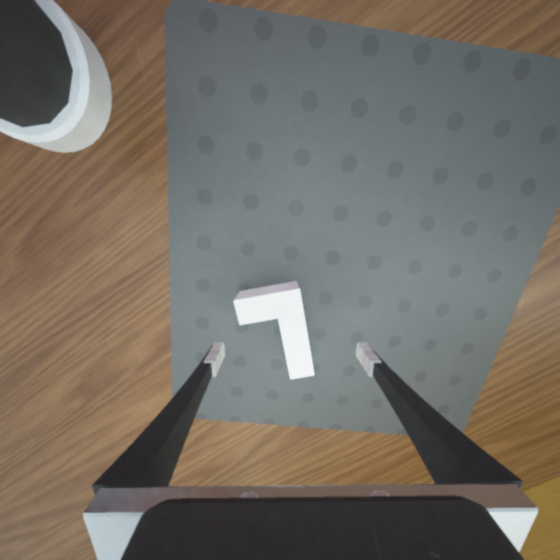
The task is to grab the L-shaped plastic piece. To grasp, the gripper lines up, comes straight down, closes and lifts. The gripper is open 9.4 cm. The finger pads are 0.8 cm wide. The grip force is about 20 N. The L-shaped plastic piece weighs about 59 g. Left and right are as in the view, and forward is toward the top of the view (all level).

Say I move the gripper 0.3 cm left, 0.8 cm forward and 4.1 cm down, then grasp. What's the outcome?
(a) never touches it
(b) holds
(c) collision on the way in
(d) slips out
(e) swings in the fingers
b
